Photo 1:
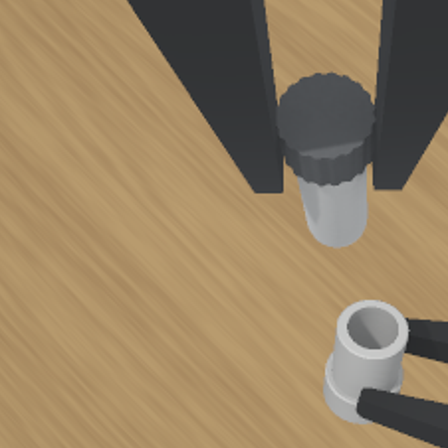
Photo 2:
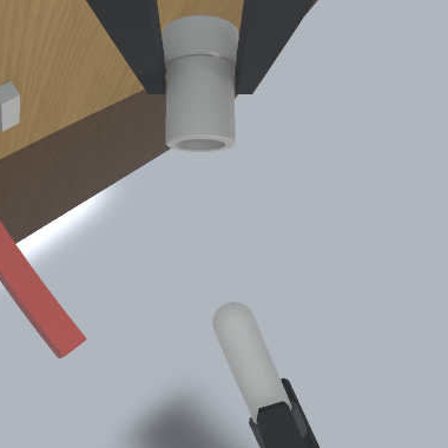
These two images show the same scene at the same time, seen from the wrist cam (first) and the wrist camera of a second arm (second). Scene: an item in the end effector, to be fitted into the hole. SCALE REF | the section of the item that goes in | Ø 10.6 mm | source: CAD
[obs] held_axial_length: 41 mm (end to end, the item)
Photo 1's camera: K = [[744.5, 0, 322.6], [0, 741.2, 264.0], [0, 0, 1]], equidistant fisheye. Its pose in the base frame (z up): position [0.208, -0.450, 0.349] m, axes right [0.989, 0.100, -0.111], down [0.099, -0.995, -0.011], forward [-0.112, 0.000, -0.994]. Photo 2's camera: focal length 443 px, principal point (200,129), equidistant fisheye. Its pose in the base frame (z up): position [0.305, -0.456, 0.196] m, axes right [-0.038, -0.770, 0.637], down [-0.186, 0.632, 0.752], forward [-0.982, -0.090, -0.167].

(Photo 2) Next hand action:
Swing the item's back end 22° to the left and 3° toward the viewer, pivoting on its tip. Shift the item 6.0 mm to the left and 9.7 mm toward the viewer. Then guide it straight in.
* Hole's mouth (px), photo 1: (373,327)
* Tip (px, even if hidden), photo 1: (338,228)
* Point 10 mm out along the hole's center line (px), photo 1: (378,301)
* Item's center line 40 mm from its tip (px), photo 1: (325,119)
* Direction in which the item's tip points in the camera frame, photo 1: [0.06, 0.31, 0.95]
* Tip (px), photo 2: (226,304)
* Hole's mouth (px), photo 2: (200,145)
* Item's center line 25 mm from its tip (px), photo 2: (261,388)
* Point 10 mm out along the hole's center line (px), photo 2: (200,187)
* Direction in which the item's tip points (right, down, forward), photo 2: [-0.37, -0.91, 0.20]
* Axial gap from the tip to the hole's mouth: 38.2 mm
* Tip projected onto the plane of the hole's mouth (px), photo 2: (225,153)
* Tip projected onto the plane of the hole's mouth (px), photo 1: (326,342)
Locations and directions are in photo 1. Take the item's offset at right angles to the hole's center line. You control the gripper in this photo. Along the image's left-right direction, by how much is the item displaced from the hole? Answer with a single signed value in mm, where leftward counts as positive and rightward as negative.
+9.8 mm
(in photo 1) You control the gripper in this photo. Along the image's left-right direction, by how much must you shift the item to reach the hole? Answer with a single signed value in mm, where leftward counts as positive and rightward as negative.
-9.8 mm
